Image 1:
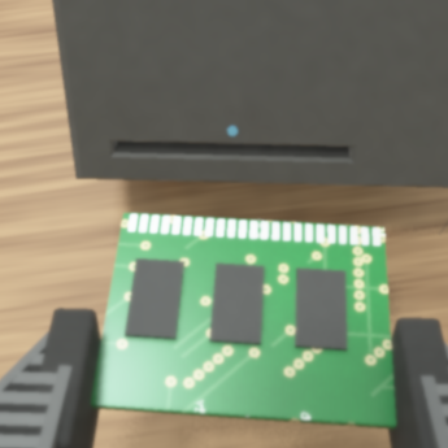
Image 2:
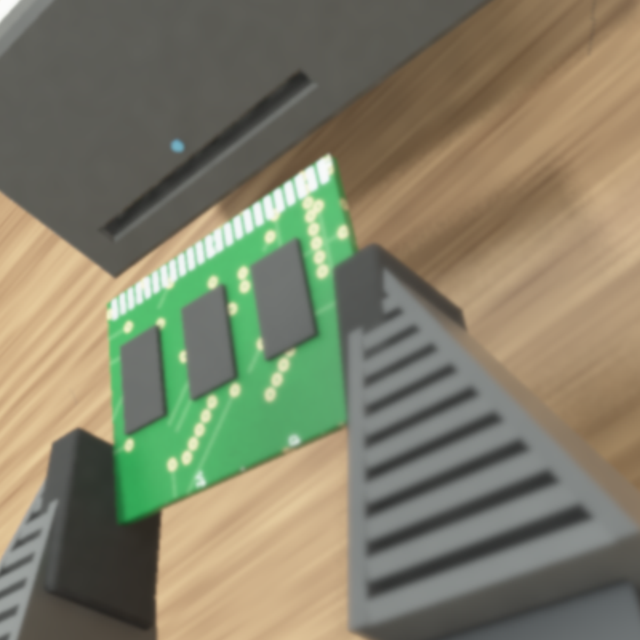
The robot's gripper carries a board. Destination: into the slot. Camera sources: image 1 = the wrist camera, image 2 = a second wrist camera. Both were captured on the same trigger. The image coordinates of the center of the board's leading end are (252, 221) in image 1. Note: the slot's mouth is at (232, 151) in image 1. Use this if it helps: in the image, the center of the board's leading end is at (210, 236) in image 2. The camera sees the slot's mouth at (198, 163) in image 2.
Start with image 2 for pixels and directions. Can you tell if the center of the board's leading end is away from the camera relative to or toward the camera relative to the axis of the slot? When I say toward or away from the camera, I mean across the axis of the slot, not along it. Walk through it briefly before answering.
Image 2: leading end at (210, 236), slot at (198, 163)
Image 1: leading end at (252, 221), slot at (232, 151)
Let g be the gap along the axis, d the offset away from image 2's camera, and s the offset to the right in image 2
s ≈ 4.1 mm
In image 2 it looks 10.4 mm out along the axis: 0.59 g + 0.81 d - 0.02 s = 10.4
In image 1 it looks 4.1 mm across the axis (right is positive): -0.82 d + 0.58 s = 4.1
Solving: g = 20.6 mm, d = -2.1 mm
=> Toward
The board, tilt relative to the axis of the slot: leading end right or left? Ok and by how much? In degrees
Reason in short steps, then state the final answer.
Leading end at (210, 236)
30 mm back along its center line: (235, 426)
If it were straight, that would be at (182, 392)
The difference has a component of 61.1 px right
At about 7.86 px/mm, that's 61.1 / 7.86 = 7.8 mm
Its back end leans asin(7.8 / 30) = 15° that way, so its leading end points left
=> Left, 15°
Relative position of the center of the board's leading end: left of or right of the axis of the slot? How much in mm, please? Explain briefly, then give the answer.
Leading end at (210, 236), slot at (198, 163)
Gap along the axis ≈ 20.7 mm
Pushed straight in, it lands at (224, 157)
Its miss has a component of 24.3 px right
Scale that way ≈ 5.94 px/mm
Offset = 24.3 / 5.94 = 4.1 mm
=> Right, 4.1 mm
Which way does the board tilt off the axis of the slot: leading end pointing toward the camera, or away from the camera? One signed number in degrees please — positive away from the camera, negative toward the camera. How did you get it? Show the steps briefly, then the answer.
If it were straight, the board would be seen about 41° from end-on
It's seen about 56° from end-on
Its back end leans 56 - 41 = 15° away from the camera, so its leading end points toward the camera
=> -15
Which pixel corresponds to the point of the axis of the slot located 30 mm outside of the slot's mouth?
(172, 284)
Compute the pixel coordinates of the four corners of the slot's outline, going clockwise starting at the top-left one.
(101, 230), (300, 72), (312, 84), (113, 239)
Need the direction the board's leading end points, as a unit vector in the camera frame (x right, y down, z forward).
[-0.11, -0.82, 0.57]
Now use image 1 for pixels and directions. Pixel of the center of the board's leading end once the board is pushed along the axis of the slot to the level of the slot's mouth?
(251, 160)
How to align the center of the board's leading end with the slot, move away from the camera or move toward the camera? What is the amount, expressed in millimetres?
Toward, 2.2 mm
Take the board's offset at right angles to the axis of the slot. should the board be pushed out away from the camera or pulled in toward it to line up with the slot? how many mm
pulled in toward the camera, 2.2 mm
